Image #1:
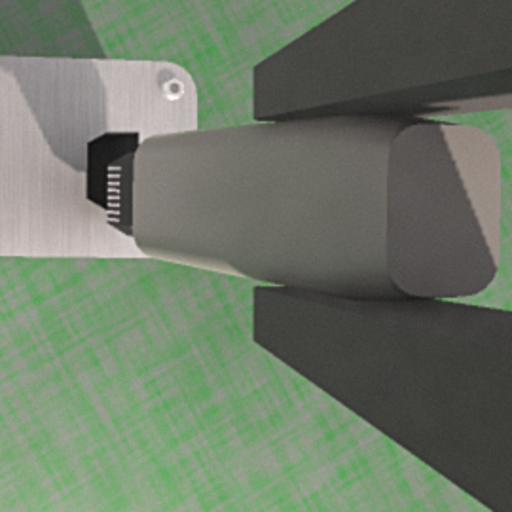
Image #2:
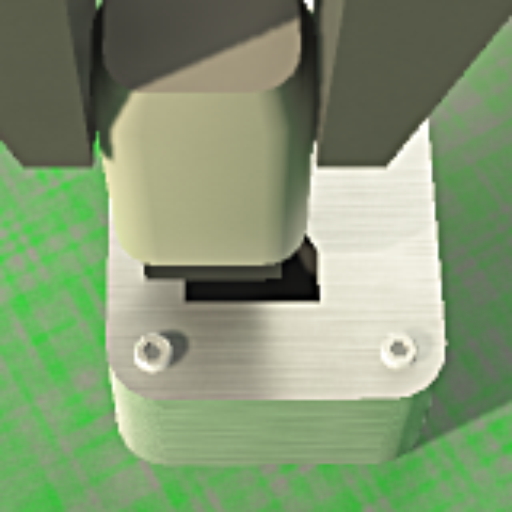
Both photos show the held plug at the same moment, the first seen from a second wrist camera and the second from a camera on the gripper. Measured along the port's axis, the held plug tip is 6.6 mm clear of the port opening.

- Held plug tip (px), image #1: (132, 194)
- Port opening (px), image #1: (113, 171)
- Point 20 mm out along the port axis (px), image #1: (180, 168)
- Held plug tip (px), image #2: (213, 237)
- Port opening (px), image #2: (251, 260)
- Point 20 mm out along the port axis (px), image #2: (254, 183)
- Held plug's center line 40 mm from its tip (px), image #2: (204, 77)
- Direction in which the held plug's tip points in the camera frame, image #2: [0.03, 0.45, 0.89]
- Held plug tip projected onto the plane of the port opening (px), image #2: (213, 261)
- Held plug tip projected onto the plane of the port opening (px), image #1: (113, 193)
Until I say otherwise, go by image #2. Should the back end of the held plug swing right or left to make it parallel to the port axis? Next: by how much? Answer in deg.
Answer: Right, 1°
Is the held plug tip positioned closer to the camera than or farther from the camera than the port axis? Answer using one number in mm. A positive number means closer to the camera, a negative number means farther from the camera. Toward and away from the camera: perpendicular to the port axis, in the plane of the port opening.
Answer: 0.2
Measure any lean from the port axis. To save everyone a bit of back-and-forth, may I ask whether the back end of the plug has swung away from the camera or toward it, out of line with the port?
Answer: Toward
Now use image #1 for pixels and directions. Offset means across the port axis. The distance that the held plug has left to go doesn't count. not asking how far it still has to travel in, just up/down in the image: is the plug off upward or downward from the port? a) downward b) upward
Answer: a
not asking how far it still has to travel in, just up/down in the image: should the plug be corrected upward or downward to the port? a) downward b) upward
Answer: b
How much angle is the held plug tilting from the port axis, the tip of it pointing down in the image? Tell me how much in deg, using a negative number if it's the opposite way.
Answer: -1
